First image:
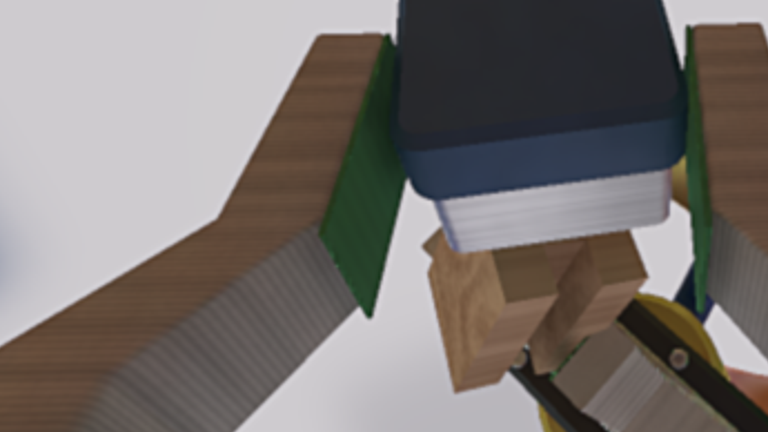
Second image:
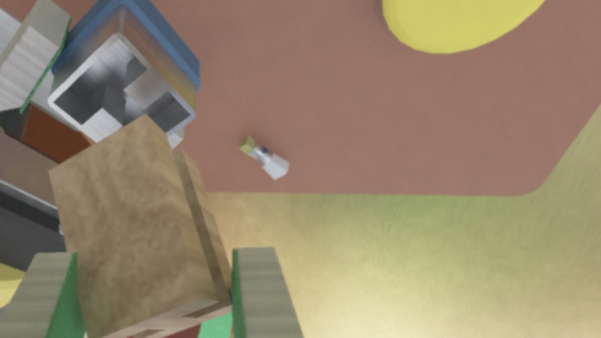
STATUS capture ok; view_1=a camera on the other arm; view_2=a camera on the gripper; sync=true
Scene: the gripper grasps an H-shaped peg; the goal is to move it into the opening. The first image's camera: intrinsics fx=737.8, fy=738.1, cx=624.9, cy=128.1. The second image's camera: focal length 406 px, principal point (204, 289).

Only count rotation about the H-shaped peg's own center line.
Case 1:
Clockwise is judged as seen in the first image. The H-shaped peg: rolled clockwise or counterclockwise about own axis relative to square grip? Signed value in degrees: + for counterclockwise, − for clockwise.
-22
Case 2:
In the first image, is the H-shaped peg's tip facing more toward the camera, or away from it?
toward
